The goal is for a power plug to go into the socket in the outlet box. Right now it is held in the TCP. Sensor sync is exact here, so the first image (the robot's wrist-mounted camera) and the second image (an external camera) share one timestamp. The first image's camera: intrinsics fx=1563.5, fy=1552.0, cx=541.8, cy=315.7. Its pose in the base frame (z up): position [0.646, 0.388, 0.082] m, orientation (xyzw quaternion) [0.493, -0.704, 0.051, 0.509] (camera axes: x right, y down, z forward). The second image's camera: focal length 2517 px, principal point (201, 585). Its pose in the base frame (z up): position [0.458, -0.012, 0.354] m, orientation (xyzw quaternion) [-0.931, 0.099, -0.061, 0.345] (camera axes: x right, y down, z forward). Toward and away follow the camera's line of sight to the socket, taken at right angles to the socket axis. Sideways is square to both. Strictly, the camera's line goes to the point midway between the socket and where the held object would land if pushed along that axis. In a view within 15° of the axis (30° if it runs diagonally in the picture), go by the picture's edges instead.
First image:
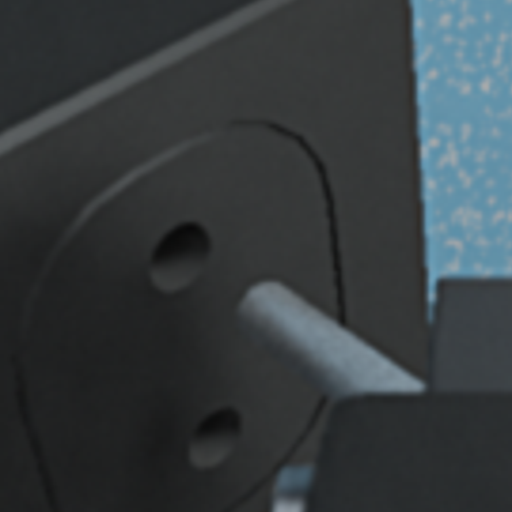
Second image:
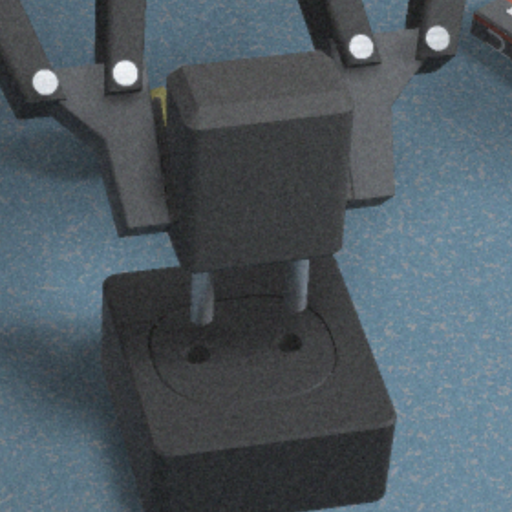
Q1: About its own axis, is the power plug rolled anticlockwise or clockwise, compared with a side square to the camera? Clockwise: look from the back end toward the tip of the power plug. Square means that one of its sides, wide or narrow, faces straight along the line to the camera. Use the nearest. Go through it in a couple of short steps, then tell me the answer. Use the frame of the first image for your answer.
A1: Across its tip, its midline runs from (250, 416) to (294, 387)
Square to the camera, that would run from (254, 424) to (290, 379)
So it's rolled about 29° clockwise
So: Clockwise
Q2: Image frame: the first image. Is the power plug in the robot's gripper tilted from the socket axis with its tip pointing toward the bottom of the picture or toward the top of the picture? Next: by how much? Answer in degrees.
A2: 3° up
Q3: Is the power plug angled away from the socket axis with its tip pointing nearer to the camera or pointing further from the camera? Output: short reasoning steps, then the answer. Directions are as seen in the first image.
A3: Tip at (272, 402)
10 mm back along its center line: (363, 472)
If it were straight, that would be at (370, 466)
The difference has a component of 2.3 px nearer to the camera
At about 7.34 px/mm, that's 2.3 / 7.34 = 0.3 mm
Its back end leans asin(0.3 / 10) = 2° that way, so its tip points further from the camera
So: Further
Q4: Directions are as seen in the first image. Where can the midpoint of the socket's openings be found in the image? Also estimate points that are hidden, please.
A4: (198, 352)
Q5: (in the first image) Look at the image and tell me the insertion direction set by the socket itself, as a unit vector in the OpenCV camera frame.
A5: [-0.77, -0.43, 0.48]
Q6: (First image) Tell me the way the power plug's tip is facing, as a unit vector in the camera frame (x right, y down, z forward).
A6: [-0.72, -0.46, 0.51]
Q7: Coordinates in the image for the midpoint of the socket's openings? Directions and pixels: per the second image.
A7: (242, 348)
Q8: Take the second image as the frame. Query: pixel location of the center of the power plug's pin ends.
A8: (248, 313)
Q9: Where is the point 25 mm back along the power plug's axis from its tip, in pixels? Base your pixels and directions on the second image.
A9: (253, 210)
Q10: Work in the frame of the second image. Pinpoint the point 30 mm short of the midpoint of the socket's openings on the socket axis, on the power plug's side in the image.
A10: (251, 234)
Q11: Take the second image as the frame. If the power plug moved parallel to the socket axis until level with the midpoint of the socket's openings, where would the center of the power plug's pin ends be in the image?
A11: (245, 346)
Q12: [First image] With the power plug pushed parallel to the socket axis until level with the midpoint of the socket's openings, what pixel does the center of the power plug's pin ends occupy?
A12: (192, 348)
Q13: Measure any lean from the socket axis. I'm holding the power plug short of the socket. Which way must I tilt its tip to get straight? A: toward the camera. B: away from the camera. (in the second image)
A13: B
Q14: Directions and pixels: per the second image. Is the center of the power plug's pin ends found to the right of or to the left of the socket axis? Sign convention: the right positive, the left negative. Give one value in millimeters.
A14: 0.5
